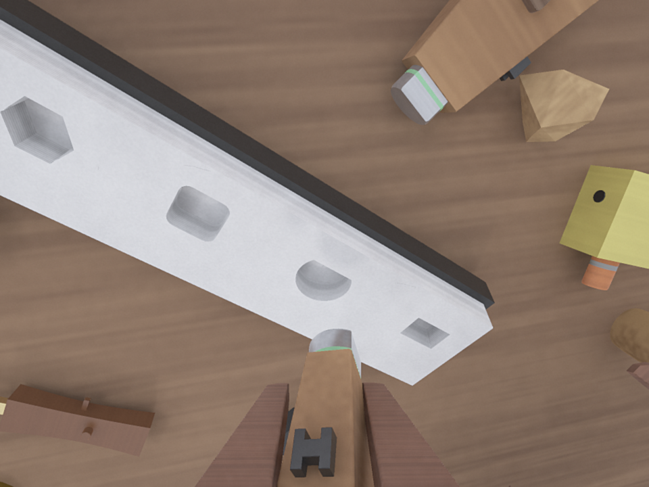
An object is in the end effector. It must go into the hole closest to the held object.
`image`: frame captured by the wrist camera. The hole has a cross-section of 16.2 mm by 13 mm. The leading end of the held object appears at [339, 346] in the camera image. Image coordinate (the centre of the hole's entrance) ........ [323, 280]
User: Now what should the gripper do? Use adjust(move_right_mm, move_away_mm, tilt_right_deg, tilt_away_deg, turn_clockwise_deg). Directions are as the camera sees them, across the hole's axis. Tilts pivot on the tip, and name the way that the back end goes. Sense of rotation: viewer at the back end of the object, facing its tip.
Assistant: adjust(-4.7, -3.4, 2, -3, -43)
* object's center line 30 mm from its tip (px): [333, 477]
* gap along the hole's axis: 21 mm
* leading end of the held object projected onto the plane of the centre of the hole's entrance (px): [339, 289]
